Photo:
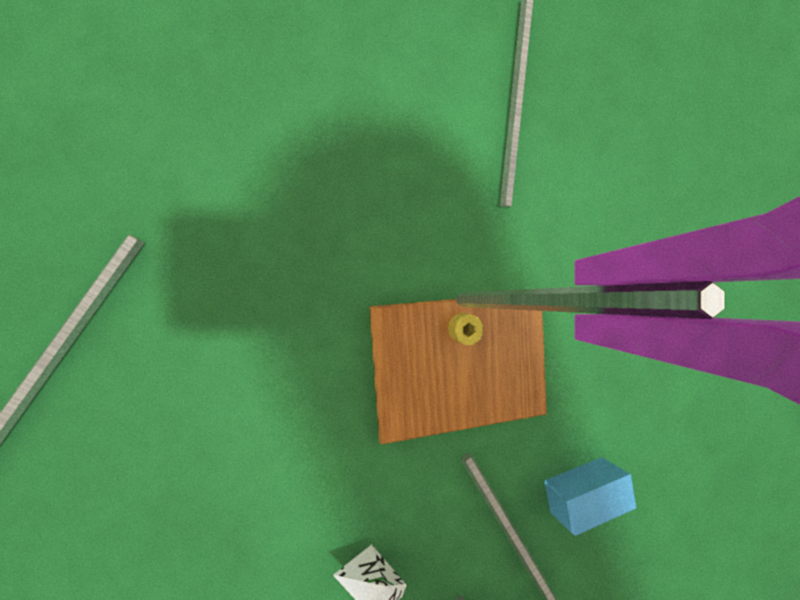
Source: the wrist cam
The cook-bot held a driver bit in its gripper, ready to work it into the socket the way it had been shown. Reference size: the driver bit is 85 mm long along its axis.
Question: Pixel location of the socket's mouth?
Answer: x=469, y=330

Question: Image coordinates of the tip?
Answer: x=462, y=299

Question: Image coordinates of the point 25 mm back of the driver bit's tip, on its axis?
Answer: x=496, y=299

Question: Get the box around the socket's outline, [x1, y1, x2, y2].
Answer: [463, 323, 475, 336]

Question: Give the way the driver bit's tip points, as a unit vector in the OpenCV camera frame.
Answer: [-0.25, 0.00, 0.97]

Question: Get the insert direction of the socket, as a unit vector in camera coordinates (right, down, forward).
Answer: [-0.26, -0.05, 0.97]

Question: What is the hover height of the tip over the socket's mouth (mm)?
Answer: 8

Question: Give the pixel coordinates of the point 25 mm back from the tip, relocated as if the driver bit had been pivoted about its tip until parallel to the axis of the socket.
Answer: x=496, y=303

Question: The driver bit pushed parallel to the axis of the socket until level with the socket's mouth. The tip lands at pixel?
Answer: x=453, y=298

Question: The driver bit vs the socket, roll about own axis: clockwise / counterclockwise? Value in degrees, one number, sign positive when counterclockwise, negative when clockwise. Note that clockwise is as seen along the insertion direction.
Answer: -5

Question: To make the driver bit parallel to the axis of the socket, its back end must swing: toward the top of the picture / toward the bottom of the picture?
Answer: Down

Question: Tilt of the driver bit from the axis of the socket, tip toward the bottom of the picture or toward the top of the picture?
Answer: Down

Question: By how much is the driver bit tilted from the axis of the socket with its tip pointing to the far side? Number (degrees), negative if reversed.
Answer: 1

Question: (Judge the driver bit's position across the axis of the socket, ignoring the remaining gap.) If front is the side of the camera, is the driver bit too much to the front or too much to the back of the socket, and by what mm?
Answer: Too much to the front, 9 mm.

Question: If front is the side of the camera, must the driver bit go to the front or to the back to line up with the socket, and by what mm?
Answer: To the back, 9 mm.
